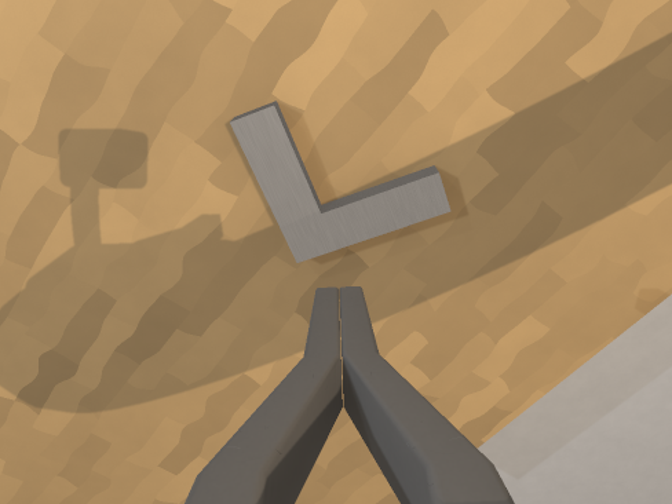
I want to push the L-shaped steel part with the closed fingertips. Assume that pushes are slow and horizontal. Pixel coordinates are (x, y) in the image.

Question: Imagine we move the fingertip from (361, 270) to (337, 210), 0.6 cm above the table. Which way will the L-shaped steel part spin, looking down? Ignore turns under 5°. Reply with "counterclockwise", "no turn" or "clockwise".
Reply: no turn
